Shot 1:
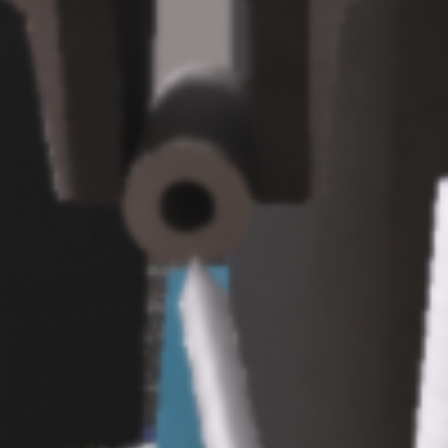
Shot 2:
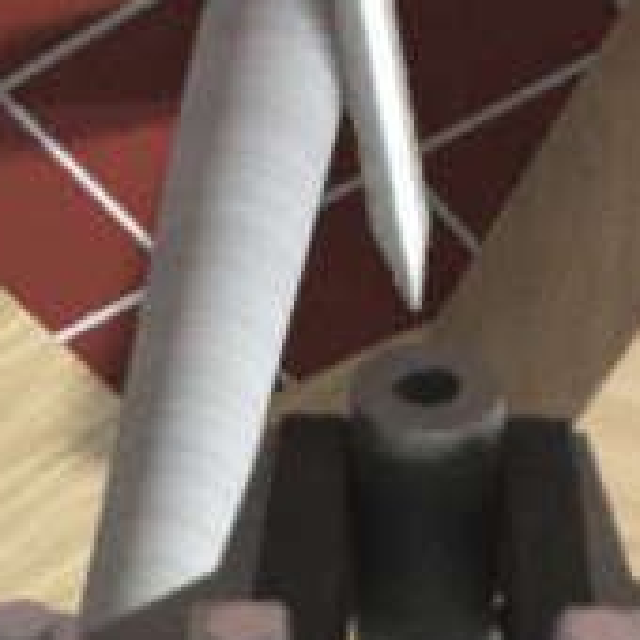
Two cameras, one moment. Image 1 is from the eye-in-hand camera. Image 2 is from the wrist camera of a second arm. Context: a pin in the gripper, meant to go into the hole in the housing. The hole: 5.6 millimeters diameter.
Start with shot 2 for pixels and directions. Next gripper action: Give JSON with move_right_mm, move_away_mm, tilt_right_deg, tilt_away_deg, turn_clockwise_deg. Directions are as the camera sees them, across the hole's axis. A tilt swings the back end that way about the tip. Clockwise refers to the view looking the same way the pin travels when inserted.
{"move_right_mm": 1.0, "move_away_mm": -3.9, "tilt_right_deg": 10, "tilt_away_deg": -16, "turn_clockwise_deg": 0}
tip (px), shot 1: (195, 260)
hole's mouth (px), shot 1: (187, 207)
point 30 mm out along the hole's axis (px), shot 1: (162, 318)
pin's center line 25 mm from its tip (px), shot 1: (228, 424)
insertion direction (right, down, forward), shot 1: [-0.01, -0.39, 0.92]
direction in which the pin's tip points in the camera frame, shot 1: [-0.18, -0.62, 0.76]
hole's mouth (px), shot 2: (426, 385)
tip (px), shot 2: (414, 308)
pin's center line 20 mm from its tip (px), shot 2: (374, 67)
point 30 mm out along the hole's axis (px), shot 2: (429, 46)
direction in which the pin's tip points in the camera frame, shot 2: [0.16, 0.97, 0.20]
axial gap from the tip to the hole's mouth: 5 mm
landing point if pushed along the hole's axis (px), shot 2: (414, 358)
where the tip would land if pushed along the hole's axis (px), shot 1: (199, 243)

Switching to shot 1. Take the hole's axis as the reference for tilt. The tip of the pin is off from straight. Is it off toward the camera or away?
toward

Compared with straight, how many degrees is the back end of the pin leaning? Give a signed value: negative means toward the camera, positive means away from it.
+14°
